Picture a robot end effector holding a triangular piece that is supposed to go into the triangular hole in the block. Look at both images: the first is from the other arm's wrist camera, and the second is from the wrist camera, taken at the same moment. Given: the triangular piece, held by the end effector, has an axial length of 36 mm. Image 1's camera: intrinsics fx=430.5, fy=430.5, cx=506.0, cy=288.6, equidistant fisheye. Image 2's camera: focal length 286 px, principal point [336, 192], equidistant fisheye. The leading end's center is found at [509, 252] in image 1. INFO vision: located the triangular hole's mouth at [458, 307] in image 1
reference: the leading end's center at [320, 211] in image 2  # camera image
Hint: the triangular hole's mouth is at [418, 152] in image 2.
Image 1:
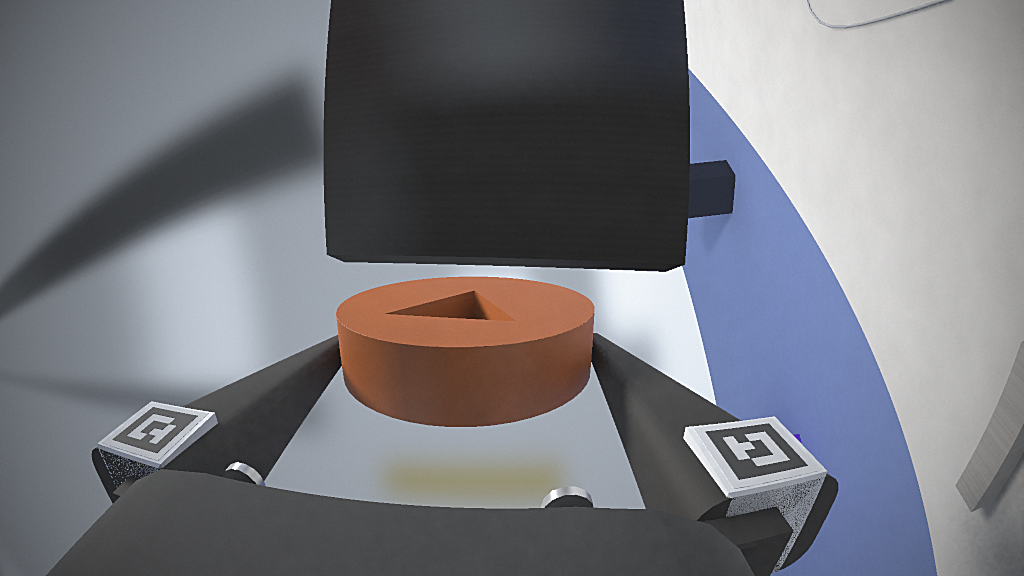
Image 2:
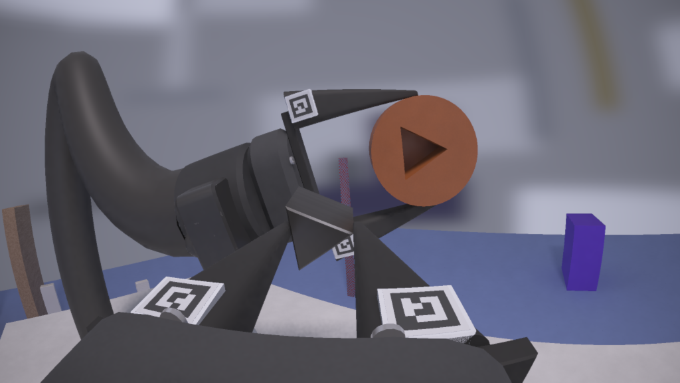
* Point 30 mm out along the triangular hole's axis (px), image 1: [456, 188]
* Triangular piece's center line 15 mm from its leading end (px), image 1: [509, 102]
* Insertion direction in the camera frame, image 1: [0.00, 0.97, 0.23]
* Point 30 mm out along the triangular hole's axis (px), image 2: [432, 159]
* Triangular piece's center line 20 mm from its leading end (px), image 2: [316, 224]
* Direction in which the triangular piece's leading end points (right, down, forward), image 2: [0.04, -0.26, 0.97]
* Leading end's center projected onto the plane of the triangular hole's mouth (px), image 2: [323, 199]
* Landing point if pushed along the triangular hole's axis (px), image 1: [507, 450]

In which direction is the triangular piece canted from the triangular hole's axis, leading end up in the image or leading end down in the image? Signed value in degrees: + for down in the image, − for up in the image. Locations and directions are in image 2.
0.0

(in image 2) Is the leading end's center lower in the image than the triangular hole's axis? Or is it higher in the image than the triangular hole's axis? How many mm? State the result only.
30.0 mm lower

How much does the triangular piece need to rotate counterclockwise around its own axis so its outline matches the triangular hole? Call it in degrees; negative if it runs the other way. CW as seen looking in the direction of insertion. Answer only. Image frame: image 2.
-0.2
